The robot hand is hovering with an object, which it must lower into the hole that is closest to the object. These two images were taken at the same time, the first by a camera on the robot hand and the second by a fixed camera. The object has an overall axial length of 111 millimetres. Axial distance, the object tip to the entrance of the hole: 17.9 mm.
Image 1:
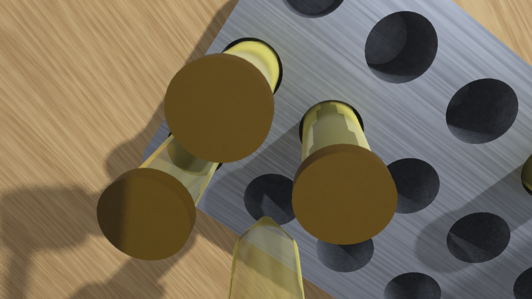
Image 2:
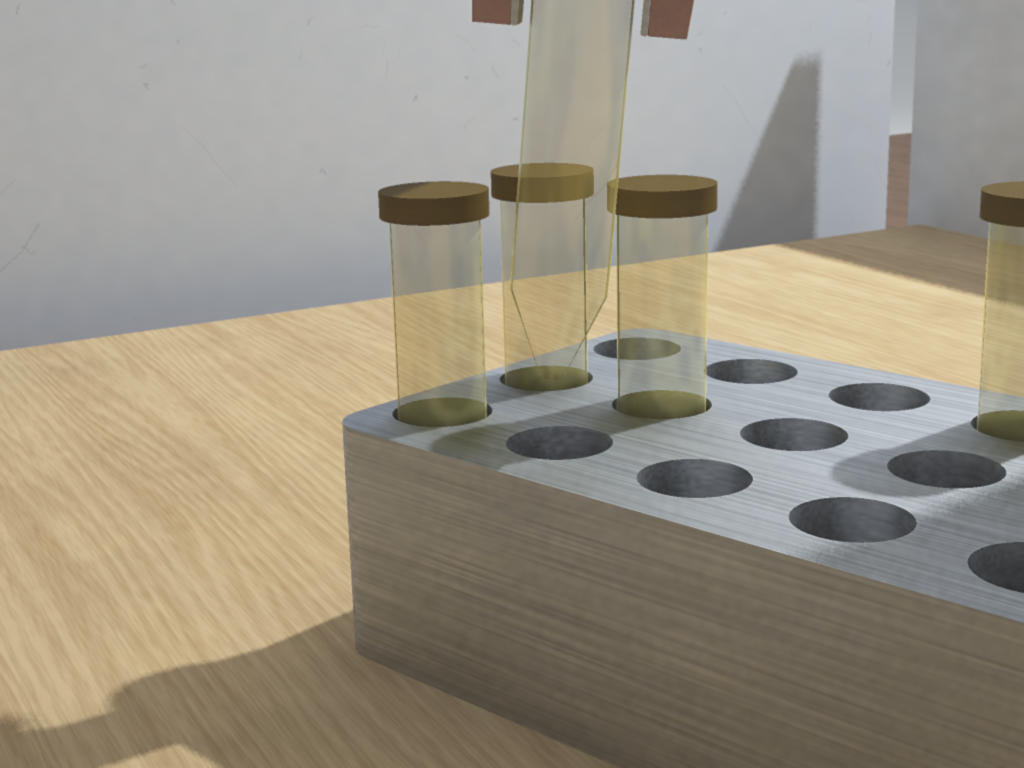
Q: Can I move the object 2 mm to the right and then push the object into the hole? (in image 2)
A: Not yet. Swing the object's tail end 6° to the left, pivoting on its tip. Then make that move, and guide it straight in.
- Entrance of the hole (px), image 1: [272, 200]
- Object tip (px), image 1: [266, 222]
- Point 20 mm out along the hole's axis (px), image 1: [269, 223]
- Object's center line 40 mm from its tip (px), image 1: [266, 287]
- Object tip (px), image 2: [551, 376]
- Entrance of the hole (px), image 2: [559, 442]
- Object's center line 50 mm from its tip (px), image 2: [568, 180]
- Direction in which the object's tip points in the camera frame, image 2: [-0.07, 0.96, 0.28]
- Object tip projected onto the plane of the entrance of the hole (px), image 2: [553, 443]
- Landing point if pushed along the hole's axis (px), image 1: [269, 201]
